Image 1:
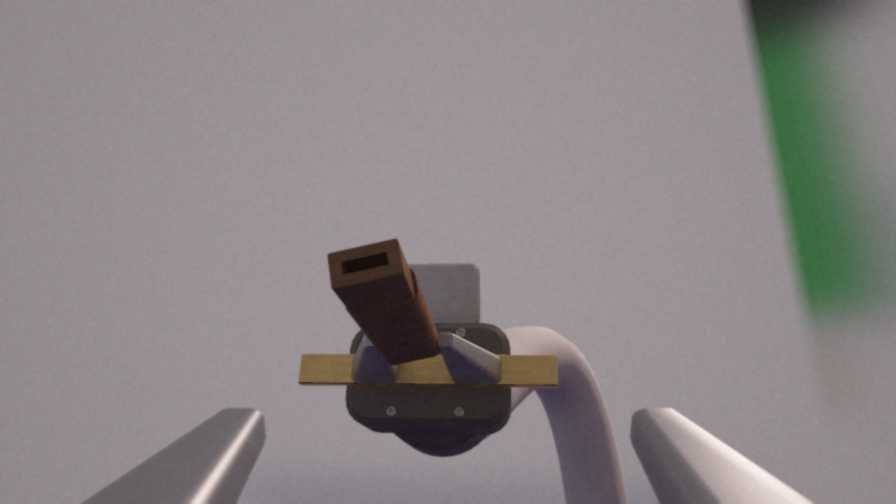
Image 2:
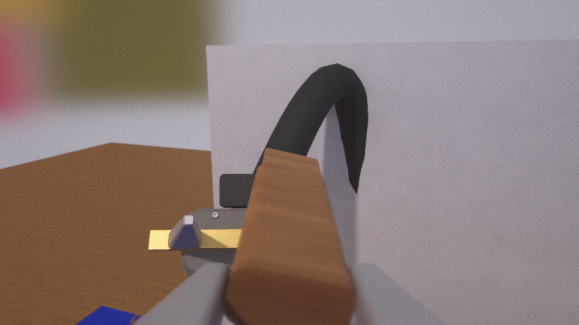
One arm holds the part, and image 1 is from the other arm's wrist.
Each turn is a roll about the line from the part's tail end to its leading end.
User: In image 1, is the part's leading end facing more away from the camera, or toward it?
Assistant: toward

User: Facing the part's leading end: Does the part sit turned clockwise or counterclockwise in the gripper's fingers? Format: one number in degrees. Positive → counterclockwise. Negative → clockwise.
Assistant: 13.1
